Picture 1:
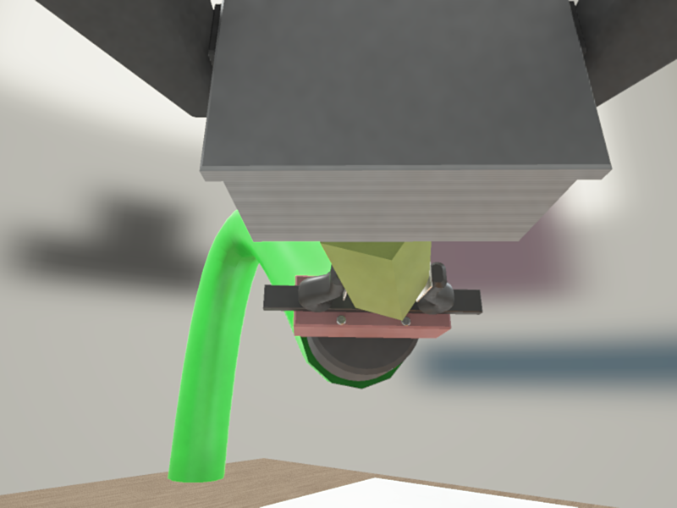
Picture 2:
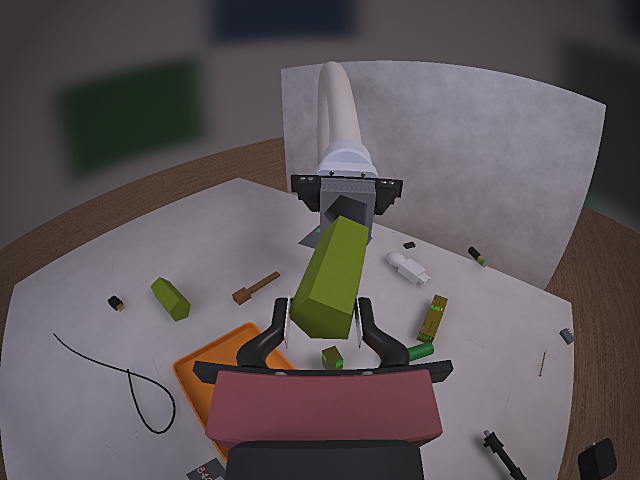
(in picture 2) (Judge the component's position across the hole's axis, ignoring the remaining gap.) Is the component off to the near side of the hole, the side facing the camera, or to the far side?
near
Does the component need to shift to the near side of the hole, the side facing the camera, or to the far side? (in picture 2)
far
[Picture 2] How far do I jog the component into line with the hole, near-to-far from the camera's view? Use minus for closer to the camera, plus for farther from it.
+7.5 mm
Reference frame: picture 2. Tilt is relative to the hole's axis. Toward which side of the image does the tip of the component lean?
Right
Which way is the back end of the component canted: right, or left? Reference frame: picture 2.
It's canted left.
